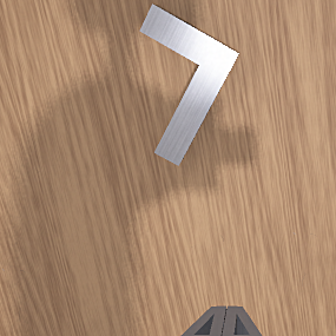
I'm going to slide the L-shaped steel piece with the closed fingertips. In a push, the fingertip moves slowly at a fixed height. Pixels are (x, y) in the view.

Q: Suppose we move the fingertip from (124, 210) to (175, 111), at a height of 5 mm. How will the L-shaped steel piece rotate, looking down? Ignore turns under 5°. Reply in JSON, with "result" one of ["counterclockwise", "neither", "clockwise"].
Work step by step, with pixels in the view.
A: In the view, it goes mostly up.
The center of mass is at (190, 80).
The push's line passes through the center of mass.
Pushing up, through the center of mass, slides it with almost no turn.
Answer: {"result": "neither"}
